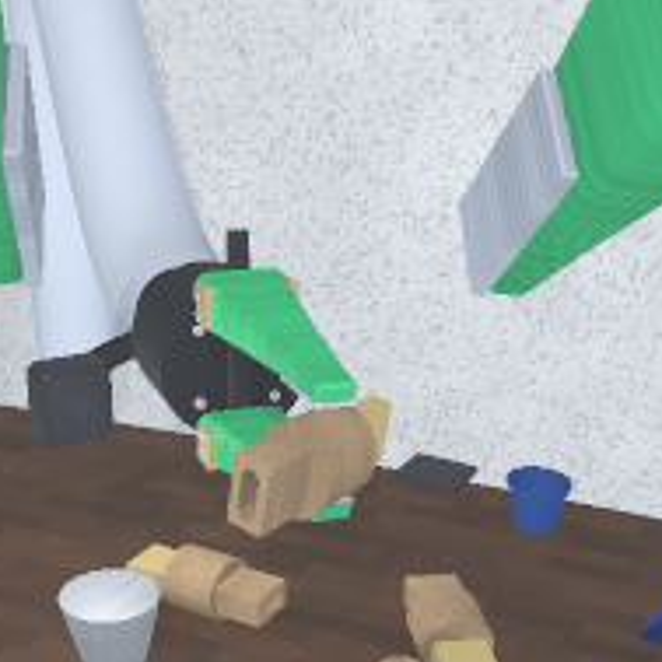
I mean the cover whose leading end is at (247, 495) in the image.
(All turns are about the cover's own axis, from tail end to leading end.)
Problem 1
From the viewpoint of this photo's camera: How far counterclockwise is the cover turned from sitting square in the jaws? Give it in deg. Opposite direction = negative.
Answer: -9
